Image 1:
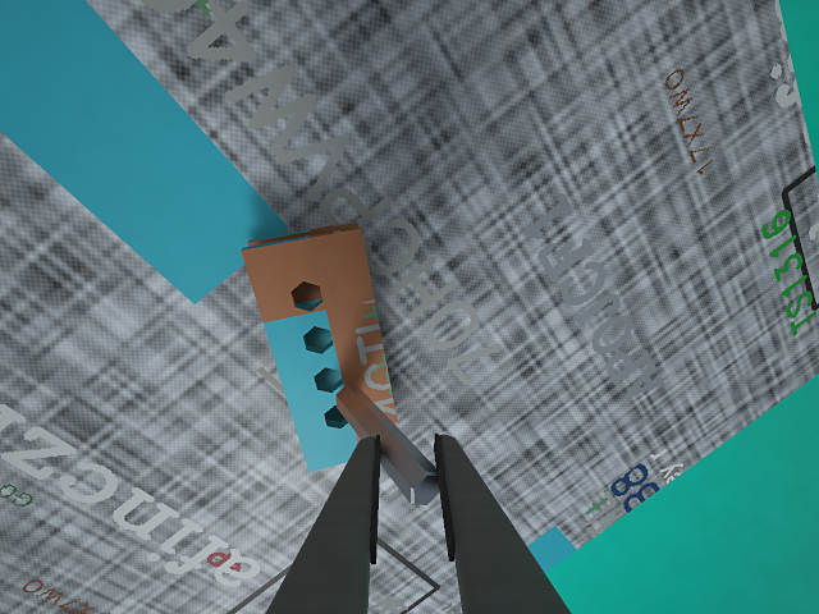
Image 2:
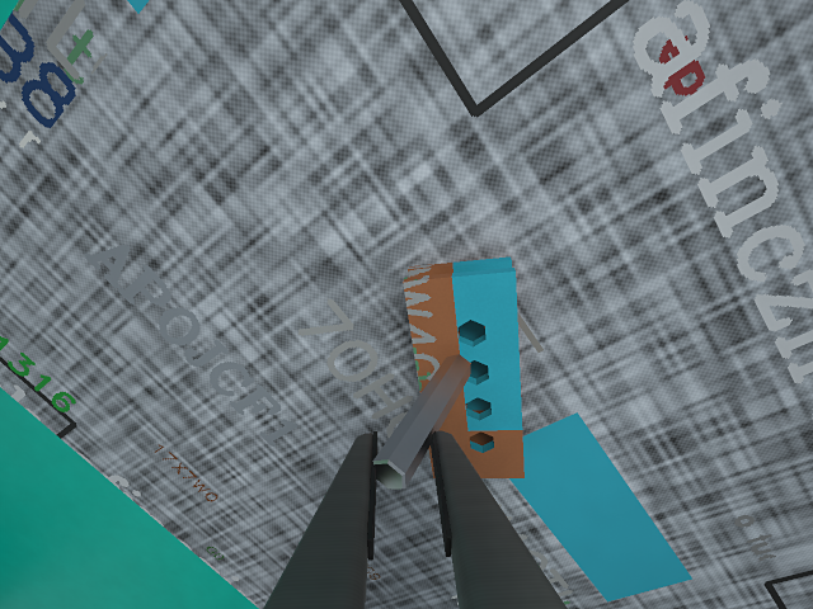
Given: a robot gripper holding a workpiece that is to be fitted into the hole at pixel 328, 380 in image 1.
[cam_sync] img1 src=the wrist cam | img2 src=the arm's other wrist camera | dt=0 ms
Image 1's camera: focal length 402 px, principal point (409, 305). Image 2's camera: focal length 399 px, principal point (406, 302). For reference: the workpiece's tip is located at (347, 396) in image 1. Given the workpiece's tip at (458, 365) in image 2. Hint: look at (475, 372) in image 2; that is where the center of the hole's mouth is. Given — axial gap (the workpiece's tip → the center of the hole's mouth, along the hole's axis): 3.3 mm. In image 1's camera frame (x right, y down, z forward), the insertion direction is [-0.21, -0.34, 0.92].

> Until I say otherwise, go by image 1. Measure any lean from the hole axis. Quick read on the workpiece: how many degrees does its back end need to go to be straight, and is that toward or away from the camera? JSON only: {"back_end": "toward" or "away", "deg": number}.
{"back_end": "away", "deg": 2.6}
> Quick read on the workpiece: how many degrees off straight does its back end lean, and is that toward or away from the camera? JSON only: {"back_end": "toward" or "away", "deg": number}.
{"back_end": "toward", "deg": 2.6}
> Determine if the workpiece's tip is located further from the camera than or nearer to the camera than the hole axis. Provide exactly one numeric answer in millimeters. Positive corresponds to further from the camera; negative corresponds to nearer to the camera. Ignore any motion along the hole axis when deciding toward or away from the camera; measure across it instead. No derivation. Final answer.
4.3
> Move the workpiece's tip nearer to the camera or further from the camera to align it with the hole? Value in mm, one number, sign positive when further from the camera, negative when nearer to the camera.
-4.3
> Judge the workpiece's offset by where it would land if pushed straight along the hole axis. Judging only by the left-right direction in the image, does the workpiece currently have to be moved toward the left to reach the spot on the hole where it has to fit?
Yes
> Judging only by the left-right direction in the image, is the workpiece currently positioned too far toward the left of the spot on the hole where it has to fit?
No
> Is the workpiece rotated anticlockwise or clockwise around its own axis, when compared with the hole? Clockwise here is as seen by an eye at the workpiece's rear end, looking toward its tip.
Clockwise
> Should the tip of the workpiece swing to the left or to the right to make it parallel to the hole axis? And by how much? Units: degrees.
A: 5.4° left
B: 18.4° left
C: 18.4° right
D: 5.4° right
C
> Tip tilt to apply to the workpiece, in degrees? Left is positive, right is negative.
-18.4°
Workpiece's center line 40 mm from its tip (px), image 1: (420, 481)
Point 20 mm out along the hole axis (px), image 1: (330, 421)
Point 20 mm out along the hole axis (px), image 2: (477, 416)
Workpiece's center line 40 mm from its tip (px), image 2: (394, 466)
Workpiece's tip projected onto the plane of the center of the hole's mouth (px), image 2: (459, 359)
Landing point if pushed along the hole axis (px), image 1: (346, 390)
